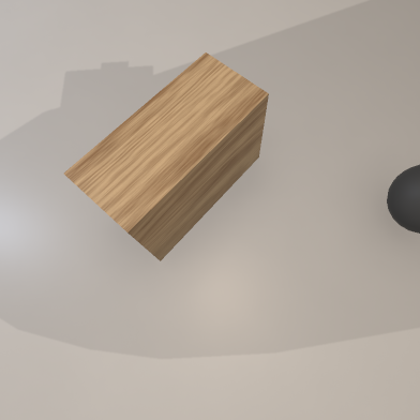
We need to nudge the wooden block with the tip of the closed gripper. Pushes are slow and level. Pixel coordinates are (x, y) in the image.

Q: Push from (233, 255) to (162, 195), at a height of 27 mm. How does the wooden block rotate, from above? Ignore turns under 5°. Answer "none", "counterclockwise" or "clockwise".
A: clockwise
